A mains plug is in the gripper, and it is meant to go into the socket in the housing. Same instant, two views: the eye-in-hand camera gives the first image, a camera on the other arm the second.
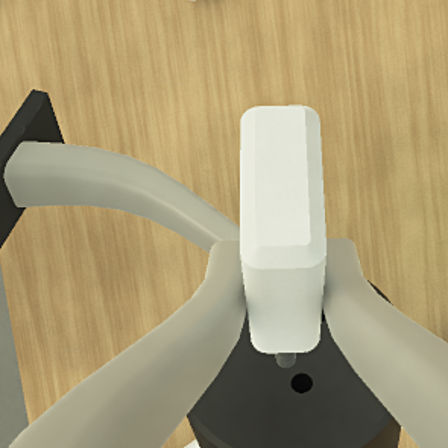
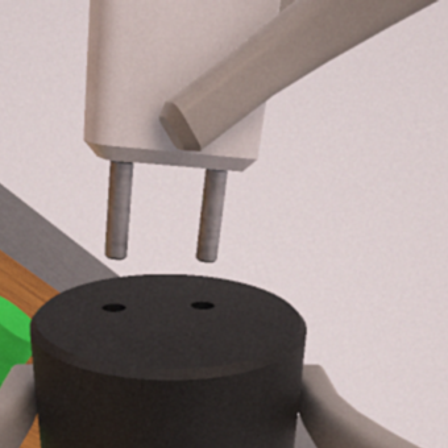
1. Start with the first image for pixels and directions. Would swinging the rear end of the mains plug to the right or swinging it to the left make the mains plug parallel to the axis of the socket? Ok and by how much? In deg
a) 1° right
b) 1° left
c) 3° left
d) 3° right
c

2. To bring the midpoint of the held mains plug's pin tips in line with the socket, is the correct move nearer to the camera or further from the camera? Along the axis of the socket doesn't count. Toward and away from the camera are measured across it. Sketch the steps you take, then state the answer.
The first image: tip at (285, 321), socket at (309, 347)
The second image: tip at (161, 259), socket at (158, 306)
Let g be the gap along the axis, d the offset away from the first image's camera, and s the offset to the right in the first image
s ≈ -5.0 mm
In the first image it looks 6.6 mm out along the axis: 0.47 g + 0.88 d + 0.02 s = 6.6
In the second image it looks 9.3 mm out along the axis: 0.94 g - 0.12 d + 0.32 s = 9.3
Solving: g = 11.8 mm, d = 1.3 mm
Answer: Nearer

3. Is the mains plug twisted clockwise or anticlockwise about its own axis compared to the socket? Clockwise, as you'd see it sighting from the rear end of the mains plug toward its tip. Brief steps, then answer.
Across its tip, its midline runs from (275, 321) to (294, 320)
Matched to the socket, that would run from (276, 319) to (293, 322)
So it's rolled about 13° anticlockwise
Answer: Anticlockwise

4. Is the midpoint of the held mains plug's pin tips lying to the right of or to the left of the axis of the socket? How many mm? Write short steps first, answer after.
Tip at (285, 321), socket at (309, 347)
Gap along the axis ≈ 11.7 mm
Pushed straight in, it lands at (288, 345)
Its miss has a component of 20.8 px to the left
Scale that way ≈ 4.14 px/mm
Offset = 20.8 / 4.14 = 5.0 mm
Answer: 5.0 mm left

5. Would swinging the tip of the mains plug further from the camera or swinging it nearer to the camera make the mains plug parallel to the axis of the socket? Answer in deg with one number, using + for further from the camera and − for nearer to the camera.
-7

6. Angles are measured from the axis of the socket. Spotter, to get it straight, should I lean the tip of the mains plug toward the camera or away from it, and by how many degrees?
Toward the camera, 7°
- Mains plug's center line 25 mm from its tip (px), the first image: (283, 270)
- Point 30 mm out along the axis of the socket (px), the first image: (303, 279)
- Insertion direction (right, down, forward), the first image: [0.06, 0.55, 0.84]
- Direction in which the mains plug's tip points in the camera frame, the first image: [0.00, 0.45, 0.89]
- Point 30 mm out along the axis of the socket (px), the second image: (158, 159)
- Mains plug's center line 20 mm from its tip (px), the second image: (171, 153)
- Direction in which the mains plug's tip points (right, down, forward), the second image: [-0.11, 0.92, 0.38]
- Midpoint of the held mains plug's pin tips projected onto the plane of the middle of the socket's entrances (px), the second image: (161, 315)
